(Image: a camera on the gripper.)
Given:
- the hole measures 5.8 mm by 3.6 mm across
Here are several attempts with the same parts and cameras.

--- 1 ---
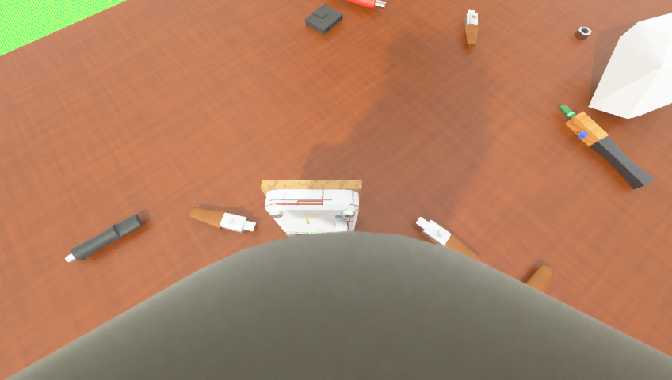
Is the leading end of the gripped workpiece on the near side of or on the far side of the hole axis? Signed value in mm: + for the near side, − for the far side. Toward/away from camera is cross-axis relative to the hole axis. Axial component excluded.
0.0

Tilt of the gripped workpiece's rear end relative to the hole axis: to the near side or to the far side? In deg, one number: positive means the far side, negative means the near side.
0

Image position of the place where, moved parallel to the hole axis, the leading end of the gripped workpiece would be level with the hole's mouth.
(341, 216)

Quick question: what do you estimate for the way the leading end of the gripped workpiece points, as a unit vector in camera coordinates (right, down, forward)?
[0.00, -0.93, 0.37]

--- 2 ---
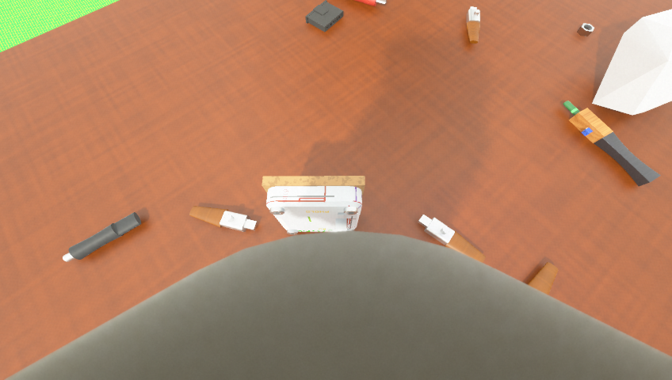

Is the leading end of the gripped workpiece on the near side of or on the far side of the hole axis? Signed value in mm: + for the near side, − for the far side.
-3.0

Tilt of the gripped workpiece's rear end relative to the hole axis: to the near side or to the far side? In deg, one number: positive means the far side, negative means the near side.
0

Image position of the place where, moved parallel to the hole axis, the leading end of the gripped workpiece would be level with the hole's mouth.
(341, 215)

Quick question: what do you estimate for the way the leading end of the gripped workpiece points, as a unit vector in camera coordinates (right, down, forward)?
[-0.01, -0.93, 0.38]

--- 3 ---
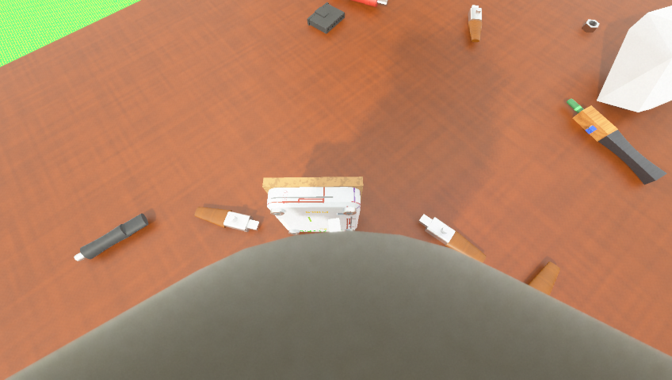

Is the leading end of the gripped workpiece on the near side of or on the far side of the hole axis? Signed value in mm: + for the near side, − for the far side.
+3.2

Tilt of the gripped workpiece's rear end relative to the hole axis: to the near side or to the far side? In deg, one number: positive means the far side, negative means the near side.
+7

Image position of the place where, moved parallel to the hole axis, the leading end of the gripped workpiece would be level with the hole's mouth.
(333, 212)

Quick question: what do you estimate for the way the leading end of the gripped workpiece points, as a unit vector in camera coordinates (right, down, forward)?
[-0.15, -0.96, 0.25]

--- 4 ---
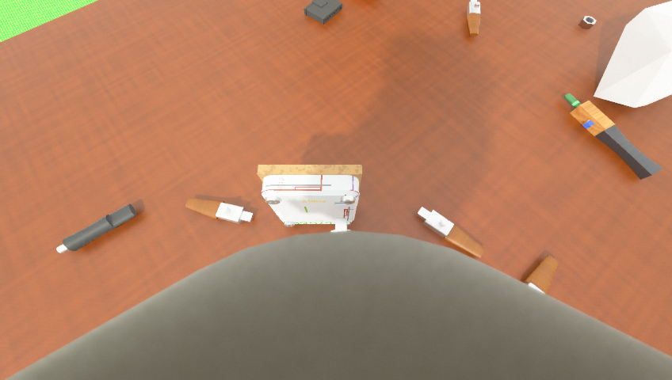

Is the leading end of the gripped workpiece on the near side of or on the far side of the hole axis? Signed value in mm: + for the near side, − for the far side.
-6.1

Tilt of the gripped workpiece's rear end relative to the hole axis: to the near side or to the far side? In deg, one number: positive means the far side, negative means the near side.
+1

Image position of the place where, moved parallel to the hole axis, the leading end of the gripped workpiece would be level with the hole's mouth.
(340, 207)

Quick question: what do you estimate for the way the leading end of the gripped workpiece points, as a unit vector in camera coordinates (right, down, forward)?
[-0.01, -0.94, 0.35]

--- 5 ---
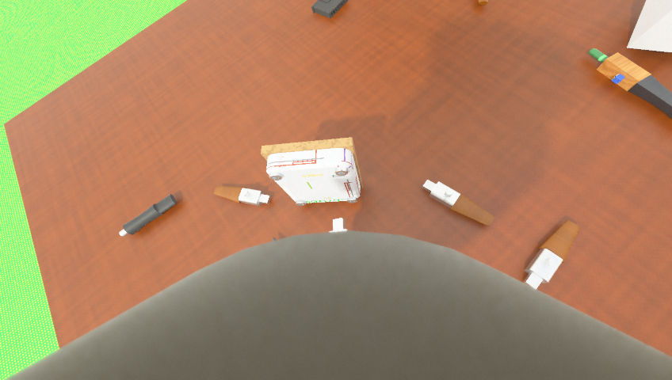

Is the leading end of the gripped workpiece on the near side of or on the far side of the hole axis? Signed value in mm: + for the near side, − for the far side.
-2.7

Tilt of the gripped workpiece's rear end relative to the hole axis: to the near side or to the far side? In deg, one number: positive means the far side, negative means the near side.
-1

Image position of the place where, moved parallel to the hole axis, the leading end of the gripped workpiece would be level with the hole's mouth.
(339, 178)

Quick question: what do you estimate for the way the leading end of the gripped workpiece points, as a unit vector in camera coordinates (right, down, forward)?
[-0.04, -0.92, 0.38]
